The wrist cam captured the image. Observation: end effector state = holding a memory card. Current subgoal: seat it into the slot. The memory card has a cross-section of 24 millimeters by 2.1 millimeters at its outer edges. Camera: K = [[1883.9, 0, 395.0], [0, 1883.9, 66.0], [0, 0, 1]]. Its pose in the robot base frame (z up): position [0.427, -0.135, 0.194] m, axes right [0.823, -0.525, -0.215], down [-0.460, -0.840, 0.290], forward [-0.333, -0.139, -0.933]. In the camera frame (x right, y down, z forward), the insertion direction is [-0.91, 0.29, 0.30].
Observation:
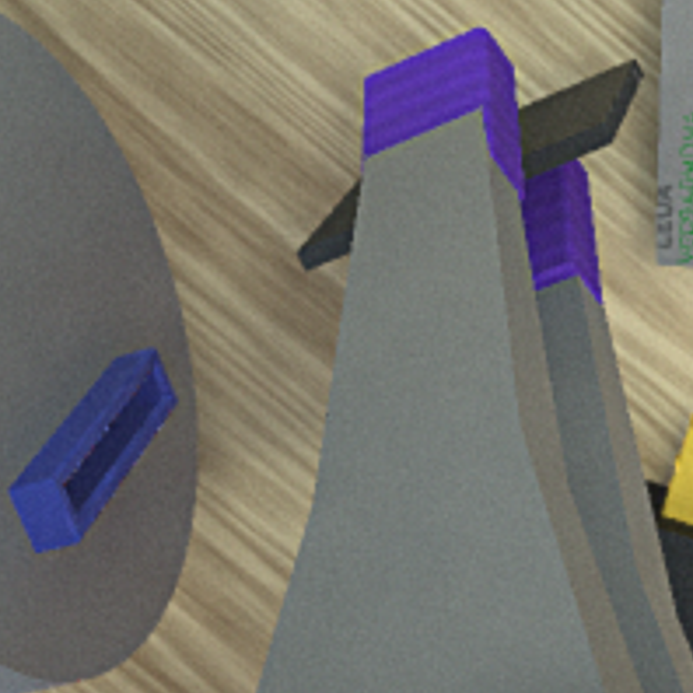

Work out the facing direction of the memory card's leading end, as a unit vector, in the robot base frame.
[-1.00, 0.08, 0.00]

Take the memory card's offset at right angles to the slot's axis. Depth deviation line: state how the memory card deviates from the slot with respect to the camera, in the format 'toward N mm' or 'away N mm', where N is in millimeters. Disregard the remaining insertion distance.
away 6 mm

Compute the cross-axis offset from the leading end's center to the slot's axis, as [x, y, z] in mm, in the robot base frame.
[-2.3, -11.9, 10.6]

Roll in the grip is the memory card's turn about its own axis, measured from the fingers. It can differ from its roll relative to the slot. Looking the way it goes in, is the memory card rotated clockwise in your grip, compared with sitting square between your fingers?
Yes

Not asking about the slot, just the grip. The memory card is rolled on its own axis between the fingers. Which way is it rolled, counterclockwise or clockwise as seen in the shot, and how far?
Clockwise, 28°

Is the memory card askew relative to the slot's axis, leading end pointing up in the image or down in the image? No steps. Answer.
down

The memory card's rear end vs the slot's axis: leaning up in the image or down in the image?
up

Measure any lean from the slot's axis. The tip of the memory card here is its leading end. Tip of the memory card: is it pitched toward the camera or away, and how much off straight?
Away, 2°

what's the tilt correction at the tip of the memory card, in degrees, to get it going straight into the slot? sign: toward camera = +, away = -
+2°

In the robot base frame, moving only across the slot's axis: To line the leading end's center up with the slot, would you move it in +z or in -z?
+z

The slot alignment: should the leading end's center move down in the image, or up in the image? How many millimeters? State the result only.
down, 15 mm

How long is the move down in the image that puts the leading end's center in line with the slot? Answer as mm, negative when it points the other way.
15

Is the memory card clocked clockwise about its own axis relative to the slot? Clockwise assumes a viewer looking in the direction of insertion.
yes

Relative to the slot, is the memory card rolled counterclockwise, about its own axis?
no

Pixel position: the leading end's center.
(334, 221)

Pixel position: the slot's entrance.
(121, 437)

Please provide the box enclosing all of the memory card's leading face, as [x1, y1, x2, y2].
[294, 176, 369, 272]

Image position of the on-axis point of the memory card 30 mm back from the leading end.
(606, 105)

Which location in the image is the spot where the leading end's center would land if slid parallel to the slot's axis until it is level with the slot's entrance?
(111, 286)

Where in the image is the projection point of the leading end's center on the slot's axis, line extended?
(352, 376)

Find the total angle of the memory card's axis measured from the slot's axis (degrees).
6°
